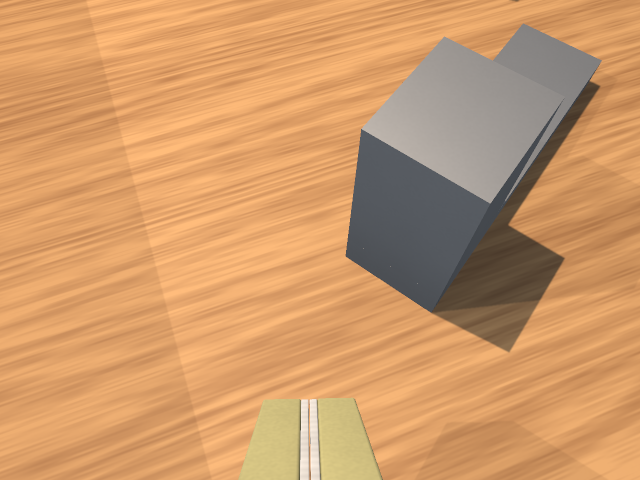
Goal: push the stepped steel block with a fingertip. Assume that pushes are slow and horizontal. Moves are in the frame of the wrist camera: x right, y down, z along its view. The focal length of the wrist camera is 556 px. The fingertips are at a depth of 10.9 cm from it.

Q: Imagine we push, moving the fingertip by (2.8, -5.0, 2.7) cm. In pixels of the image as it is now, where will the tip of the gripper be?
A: (428, 206)

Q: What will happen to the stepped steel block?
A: It slides along with almost no turn.
